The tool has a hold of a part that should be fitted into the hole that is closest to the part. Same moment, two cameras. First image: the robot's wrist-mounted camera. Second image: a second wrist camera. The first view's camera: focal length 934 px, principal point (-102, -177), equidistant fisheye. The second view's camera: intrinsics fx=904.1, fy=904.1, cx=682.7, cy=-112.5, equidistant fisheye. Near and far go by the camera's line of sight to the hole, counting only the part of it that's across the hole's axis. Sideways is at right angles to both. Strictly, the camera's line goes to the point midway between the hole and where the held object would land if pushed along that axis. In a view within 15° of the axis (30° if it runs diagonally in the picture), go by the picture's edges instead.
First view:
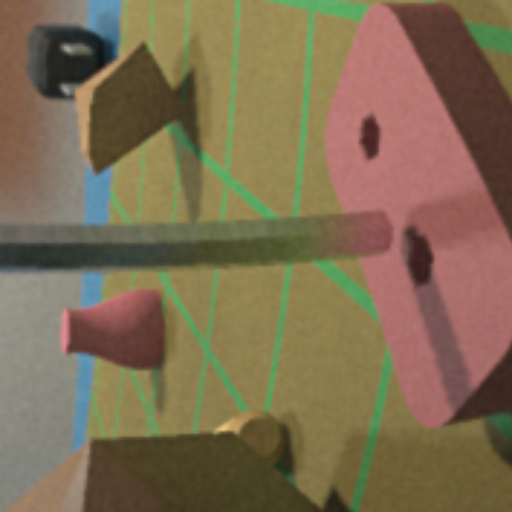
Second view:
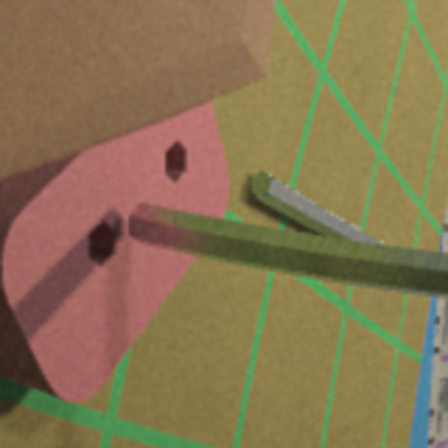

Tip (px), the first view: (383, 232)
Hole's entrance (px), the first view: (419, 261)
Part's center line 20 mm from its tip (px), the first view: (187, 246)
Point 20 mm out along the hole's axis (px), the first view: (220, 279)
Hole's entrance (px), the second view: (102, 244)
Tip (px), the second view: (138, 222)
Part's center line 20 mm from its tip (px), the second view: (299, 254)
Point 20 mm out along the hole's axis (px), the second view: (262, 280)
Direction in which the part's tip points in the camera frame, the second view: [-1.00, -0.03, 0.04]
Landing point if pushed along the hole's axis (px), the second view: (121, 218)
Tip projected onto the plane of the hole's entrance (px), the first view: (404, 230)
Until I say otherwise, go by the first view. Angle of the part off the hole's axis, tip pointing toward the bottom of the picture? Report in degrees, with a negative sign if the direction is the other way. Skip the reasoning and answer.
0
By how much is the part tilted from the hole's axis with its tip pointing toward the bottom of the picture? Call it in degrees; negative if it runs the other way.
0
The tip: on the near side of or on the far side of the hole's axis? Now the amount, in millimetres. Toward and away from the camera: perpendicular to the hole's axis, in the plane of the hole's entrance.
Far side, 3 mm
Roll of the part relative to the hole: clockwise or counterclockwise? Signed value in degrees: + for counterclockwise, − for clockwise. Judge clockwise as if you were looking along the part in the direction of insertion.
5
